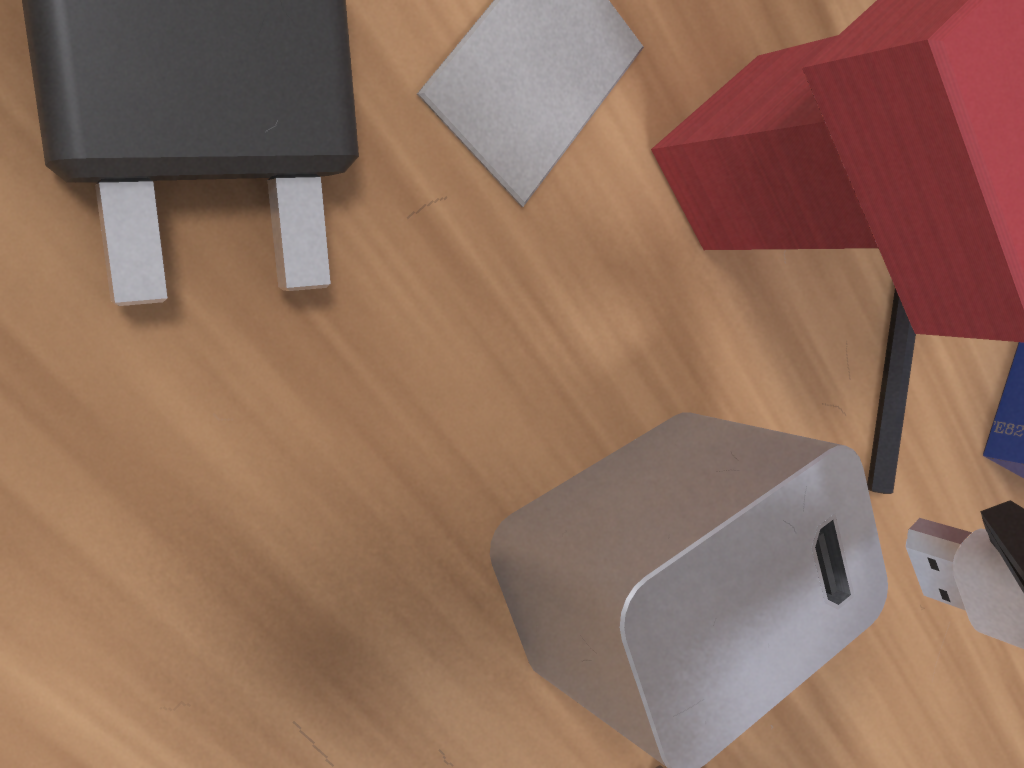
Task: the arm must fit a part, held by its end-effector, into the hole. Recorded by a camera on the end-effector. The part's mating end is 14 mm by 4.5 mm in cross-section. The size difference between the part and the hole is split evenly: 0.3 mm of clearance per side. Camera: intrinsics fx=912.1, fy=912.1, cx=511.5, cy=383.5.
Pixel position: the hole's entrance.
[831, 565]
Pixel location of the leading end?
[922, 561]
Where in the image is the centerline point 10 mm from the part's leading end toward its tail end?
[984, 582]
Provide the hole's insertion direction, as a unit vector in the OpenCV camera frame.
[-0.51, -0.12, 0.85]
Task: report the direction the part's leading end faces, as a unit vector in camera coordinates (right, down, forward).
[-0.50, -0.12, 0.86]
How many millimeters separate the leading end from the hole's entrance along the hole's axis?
13.0 mm
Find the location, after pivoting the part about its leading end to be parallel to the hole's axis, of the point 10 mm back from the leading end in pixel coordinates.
[985, 581]
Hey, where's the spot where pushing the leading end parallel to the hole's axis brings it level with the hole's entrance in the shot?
[850, 539]
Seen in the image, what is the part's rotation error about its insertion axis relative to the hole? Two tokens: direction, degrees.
anticlockwise 10
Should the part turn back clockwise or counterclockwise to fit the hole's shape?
clockwise
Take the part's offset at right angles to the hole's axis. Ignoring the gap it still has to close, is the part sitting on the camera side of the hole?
No
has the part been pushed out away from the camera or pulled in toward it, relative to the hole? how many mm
pushed out away from the camera, 2.6 mm
